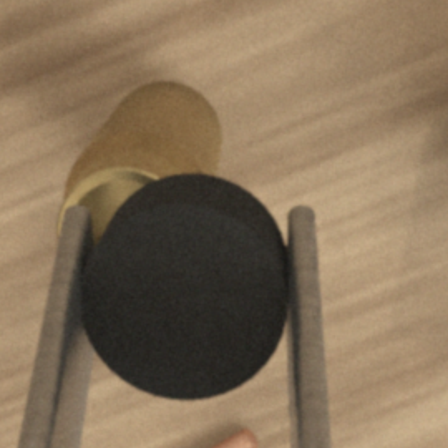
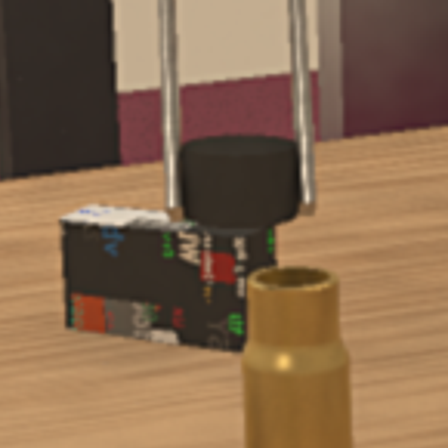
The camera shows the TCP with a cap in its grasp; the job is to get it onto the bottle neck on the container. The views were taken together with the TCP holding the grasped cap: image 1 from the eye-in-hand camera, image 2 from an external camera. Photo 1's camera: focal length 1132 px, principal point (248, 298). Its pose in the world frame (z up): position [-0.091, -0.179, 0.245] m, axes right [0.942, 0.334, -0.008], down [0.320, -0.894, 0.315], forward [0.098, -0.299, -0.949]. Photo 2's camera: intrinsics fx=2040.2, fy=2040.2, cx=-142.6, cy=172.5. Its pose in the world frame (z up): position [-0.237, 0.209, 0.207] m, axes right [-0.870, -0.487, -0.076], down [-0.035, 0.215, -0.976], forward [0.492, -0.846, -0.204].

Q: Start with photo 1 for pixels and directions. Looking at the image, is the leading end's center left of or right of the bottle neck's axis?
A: right
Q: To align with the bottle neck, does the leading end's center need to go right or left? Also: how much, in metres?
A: 0.0108 m left
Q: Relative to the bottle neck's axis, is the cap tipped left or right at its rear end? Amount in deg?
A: 1 degree left
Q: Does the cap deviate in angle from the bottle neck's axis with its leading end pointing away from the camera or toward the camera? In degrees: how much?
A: 2 degrees toward
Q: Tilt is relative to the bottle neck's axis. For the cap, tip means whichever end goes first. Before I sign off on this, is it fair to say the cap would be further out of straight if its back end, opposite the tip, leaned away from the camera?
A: Yes
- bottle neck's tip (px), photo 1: (123, 235)
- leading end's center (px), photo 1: (194, 264)
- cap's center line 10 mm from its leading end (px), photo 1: (187, 288)
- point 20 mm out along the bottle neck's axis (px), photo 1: (107, 274)
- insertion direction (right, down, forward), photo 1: [0.01, -0.31, 0.95]
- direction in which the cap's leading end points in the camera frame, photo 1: [0.04, -0.33, 0.94]
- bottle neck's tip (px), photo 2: (293, 277)
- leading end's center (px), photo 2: (240, 216)
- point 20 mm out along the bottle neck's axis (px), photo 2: (290, 191)
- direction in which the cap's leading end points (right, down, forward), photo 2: [0.05, 0.98, 0.19]
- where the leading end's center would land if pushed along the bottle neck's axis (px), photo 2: (242, 278)
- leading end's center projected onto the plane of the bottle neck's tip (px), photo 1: (199, 236)
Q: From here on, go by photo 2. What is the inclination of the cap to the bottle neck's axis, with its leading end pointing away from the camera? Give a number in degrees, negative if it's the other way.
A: -1
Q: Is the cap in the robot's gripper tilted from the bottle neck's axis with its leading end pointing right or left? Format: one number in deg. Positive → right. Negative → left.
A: -2
